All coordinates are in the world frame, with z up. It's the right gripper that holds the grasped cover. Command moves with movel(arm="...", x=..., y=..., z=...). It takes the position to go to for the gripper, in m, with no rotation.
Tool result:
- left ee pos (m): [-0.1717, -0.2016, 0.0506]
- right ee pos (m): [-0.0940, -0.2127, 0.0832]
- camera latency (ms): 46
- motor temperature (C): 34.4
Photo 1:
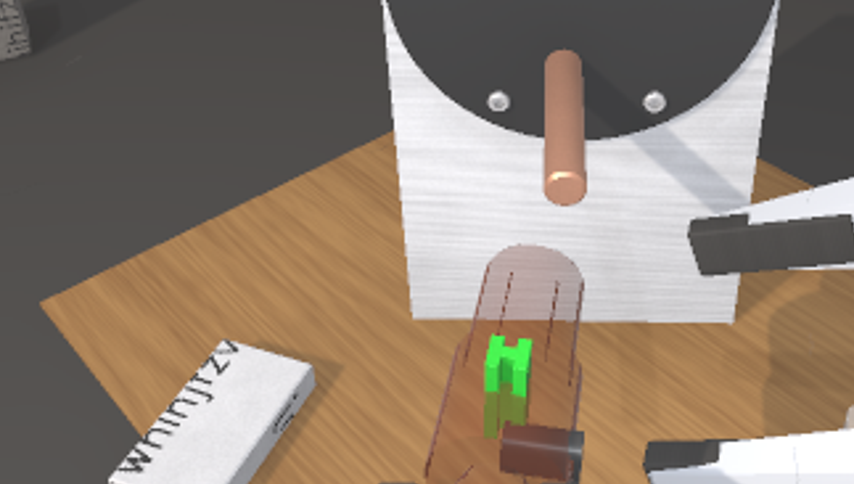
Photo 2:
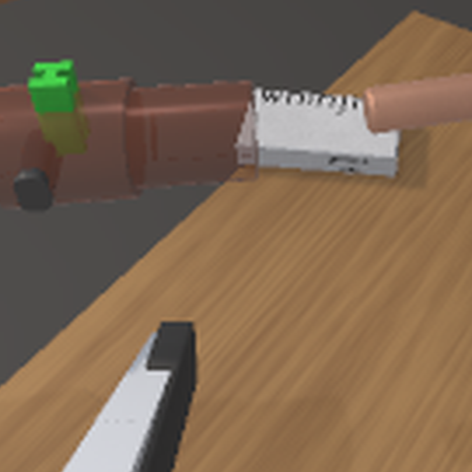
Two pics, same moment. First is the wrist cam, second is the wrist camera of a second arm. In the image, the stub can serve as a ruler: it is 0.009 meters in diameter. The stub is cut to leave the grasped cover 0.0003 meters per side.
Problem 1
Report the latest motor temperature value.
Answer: 34.4 C
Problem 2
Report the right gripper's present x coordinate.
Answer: -0.0940
